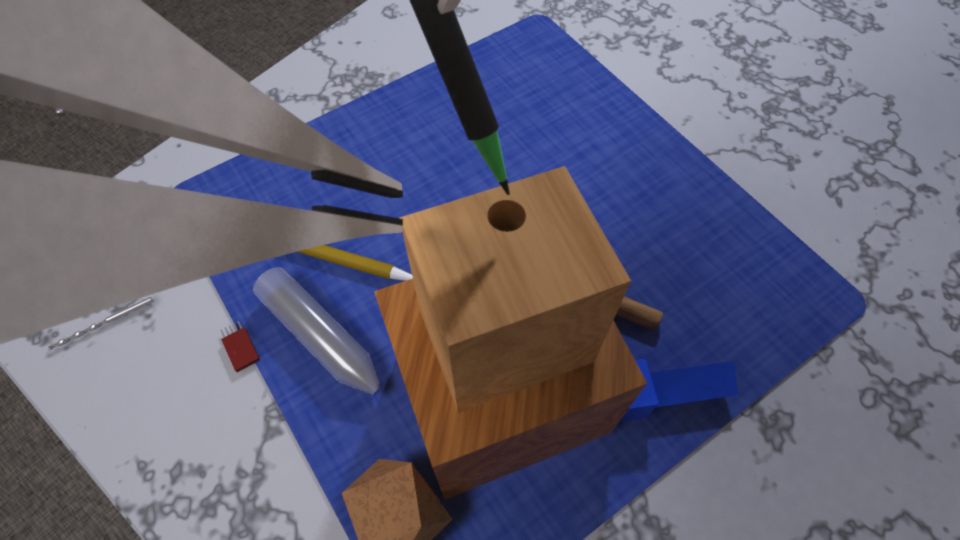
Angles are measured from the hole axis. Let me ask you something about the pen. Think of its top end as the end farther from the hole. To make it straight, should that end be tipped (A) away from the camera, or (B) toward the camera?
B
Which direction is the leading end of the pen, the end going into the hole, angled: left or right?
right
